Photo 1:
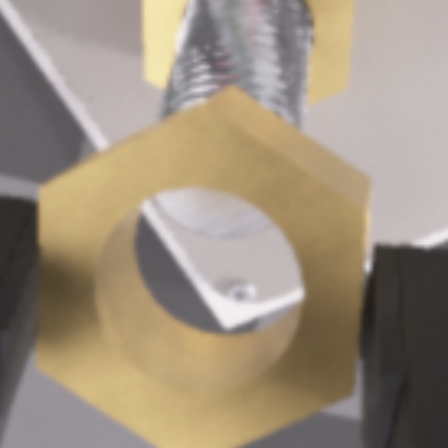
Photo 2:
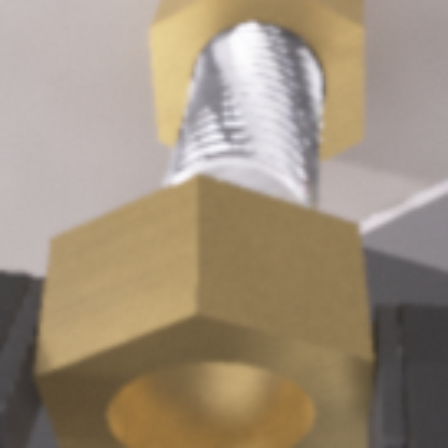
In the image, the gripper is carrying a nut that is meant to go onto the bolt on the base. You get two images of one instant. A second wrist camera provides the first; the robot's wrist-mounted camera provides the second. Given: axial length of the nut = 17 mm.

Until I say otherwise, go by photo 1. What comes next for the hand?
Tilt the nut's back end 7° right and 20° away from the camera, pivoting on its leading end. Move the nut 1.6 mm left and 1.2 mm toward the camera. Then slide it straight on.
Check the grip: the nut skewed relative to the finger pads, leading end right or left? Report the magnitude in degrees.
Right, 6°
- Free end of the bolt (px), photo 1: (222, 176)
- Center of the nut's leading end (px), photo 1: (224, 247)
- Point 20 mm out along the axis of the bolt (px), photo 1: (205, 274)
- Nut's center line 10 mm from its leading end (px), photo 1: (209, 271)
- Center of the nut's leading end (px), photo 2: (212, 281)
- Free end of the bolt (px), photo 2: (235, 230)
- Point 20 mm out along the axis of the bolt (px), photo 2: (219, 329)
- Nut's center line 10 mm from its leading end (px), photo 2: (211, 358)
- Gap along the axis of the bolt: 13.0 mm
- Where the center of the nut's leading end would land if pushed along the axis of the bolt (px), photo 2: (223, 221)
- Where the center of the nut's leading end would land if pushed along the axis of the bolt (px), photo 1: (234, 186)
